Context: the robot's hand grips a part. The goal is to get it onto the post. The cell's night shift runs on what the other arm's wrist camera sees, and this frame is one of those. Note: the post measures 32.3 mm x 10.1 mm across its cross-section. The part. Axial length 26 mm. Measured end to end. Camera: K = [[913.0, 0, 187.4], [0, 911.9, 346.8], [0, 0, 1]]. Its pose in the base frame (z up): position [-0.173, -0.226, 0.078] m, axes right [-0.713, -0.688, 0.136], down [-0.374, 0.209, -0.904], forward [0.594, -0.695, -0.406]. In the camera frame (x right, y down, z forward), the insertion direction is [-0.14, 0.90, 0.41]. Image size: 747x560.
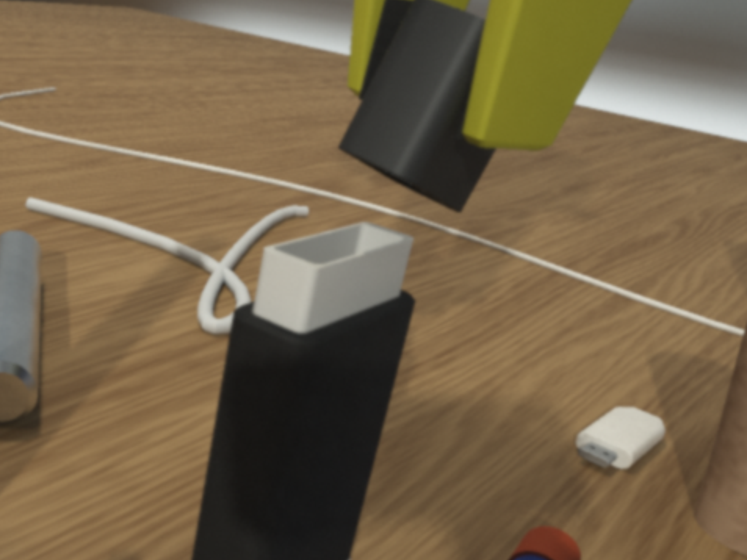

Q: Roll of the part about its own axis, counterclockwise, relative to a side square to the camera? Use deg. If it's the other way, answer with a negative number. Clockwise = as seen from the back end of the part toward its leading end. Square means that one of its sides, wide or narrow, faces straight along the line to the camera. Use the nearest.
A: -19

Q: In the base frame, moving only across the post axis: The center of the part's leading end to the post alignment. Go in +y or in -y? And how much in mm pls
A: 19 mm +y

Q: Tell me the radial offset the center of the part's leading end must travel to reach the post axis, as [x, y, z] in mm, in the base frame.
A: [-2.2, 18.9, 0.0]

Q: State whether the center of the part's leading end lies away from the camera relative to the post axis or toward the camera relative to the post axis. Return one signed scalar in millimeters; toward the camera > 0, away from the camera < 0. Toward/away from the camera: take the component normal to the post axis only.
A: -17

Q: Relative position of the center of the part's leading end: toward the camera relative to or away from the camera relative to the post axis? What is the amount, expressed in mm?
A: 17 mm away

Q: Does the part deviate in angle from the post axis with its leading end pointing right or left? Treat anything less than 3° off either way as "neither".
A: Left

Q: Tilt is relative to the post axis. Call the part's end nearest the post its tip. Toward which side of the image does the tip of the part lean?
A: Left

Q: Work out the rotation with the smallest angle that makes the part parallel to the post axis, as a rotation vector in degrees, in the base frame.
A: [-19, 7, 0]

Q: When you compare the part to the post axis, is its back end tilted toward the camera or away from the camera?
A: Away

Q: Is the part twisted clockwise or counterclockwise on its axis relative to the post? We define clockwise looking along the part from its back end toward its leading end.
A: Counterclockwise

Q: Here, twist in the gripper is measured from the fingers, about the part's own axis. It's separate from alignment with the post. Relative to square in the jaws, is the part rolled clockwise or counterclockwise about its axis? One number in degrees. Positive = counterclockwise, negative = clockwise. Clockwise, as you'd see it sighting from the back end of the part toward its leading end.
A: 25

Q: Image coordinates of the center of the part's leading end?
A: x=402, y=183

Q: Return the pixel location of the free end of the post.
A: x=343, y=242

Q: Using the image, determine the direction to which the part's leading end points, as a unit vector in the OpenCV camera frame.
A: [-0.44, 0.87, 0.23]

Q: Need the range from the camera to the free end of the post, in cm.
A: 15.2 cm

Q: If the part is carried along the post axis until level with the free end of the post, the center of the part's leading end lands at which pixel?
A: x=392, y=225

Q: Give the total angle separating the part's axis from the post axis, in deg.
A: 20
